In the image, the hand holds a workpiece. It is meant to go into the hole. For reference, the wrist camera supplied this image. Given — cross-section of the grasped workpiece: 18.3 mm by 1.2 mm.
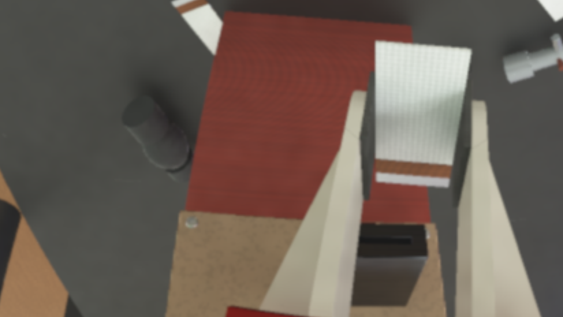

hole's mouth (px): (379, 239)
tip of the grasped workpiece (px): (412, 182)
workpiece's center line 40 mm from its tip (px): (420, 76)
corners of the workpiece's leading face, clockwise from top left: (376, 177), (448, 183), (448, 187), (376, 181)
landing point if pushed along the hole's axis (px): (395, 237)
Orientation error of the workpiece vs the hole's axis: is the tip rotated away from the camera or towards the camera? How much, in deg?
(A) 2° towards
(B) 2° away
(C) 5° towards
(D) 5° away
B
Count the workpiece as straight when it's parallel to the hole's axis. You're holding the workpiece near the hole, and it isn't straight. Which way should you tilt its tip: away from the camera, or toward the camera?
toward
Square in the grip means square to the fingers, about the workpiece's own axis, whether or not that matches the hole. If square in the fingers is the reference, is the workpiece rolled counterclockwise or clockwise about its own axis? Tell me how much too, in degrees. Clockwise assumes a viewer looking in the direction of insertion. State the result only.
0°
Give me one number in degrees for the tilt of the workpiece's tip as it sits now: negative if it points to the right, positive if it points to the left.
-7°
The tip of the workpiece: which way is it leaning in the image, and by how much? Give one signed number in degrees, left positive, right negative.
-7°
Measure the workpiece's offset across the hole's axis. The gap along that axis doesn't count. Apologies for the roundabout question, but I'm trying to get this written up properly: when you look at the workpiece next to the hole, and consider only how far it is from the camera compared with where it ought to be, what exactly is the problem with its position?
It's too far from the camera
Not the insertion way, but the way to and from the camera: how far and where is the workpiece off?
2 mm too far from the camera
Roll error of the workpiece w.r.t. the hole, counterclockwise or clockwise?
clockwise
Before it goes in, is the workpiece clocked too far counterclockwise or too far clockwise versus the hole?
clockwise
